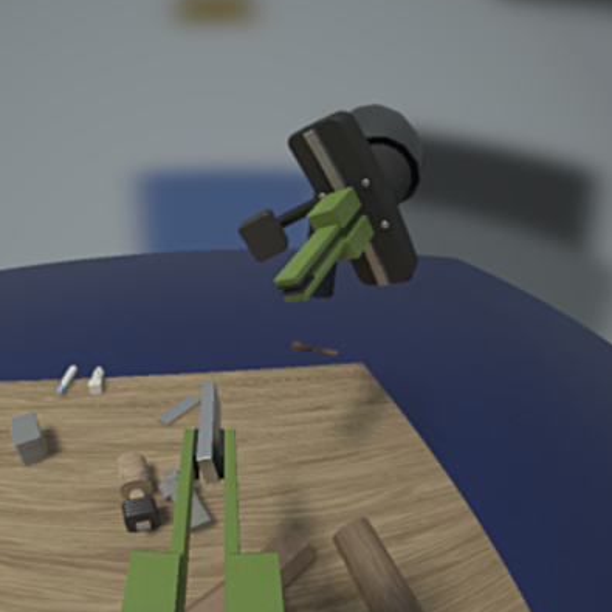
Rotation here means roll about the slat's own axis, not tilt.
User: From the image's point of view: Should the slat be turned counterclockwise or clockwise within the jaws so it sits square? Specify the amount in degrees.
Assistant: 12 deg clockwise

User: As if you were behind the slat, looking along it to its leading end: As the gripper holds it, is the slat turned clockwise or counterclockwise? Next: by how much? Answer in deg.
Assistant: 12 deg counterclockwise
